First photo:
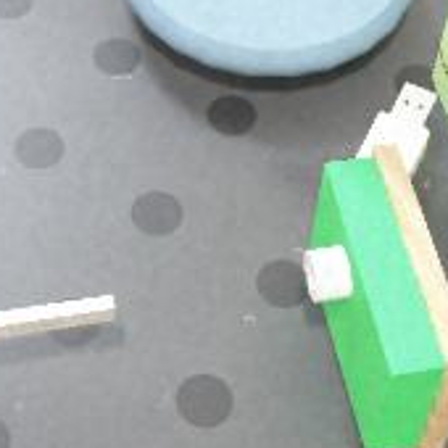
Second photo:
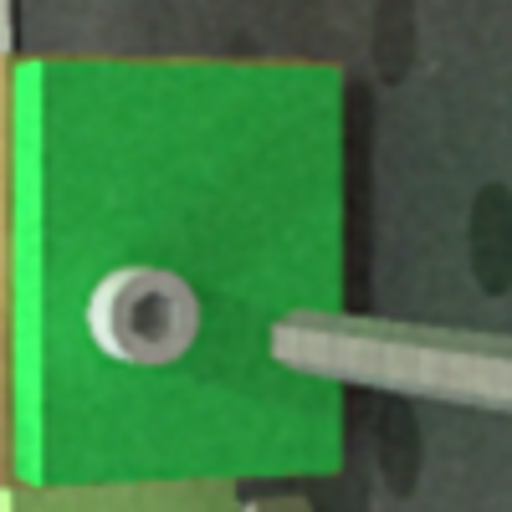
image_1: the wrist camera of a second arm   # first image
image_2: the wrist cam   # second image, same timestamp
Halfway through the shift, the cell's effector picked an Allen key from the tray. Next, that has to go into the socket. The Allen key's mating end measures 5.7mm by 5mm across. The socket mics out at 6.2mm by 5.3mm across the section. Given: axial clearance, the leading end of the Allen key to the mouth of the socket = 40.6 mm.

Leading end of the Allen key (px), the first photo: (114, 307)
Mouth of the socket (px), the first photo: (311, 276)
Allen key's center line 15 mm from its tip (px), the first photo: (41, 318)
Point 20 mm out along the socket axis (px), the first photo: (214, 291)
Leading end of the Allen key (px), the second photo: (295, 339)
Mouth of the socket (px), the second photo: (153, 317)
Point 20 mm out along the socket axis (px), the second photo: (217, 327)
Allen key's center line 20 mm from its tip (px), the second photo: (387, 354)
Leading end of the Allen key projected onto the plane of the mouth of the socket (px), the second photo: (153, 317)
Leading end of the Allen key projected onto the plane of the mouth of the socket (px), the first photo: (311, 276)

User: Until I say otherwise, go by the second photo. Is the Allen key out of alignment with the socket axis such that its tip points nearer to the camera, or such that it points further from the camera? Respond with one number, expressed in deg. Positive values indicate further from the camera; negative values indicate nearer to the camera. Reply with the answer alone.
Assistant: 0

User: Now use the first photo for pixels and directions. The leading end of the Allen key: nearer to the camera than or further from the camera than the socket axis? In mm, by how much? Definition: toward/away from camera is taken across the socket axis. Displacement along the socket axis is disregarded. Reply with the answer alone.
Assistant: 0.0 mm
